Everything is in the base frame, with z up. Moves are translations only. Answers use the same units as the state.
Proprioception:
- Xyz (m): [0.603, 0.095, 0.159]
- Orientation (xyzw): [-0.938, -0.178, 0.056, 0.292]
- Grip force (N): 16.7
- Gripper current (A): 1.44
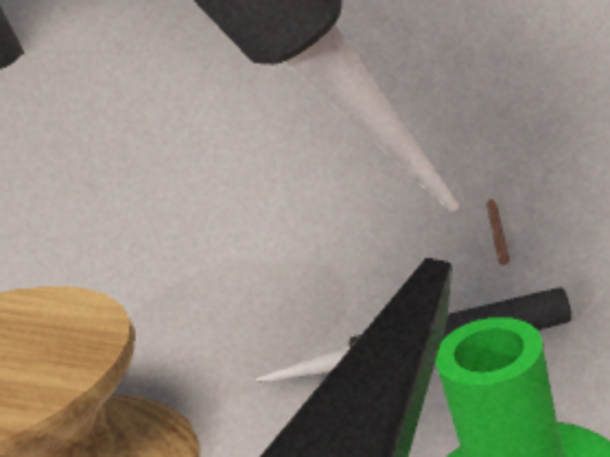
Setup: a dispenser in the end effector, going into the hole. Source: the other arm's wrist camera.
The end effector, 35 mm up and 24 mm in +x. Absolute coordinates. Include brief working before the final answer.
Now at [0.603, 0.095, 0.159]
Move by [0.024, 0.000, 0.035]
x: 0.603 + 0.024 = 0.627
y: 0.095 + 0.000 = 0.095
z: 0.159 + 0.035 = 0.194
Answer: [0.627, 0.095, 0.194]

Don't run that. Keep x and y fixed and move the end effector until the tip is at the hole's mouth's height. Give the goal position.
[0.603, 0.095, 0.132]
